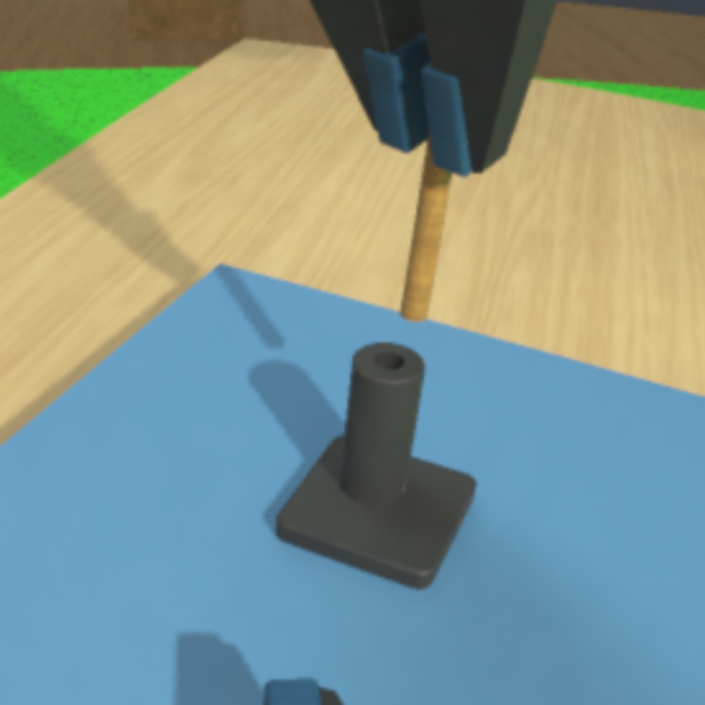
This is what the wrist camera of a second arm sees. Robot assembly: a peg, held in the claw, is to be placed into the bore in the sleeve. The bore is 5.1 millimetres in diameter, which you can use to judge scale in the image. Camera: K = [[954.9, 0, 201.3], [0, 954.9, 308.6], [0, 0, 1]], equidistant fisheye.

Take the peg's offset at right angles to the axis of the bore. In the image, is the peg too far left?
No
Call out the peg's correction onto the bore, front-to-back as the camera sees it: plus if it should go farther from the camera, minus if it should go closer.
-3.4 mm
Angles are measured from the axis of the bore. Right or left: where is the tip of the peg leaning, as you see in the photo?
left
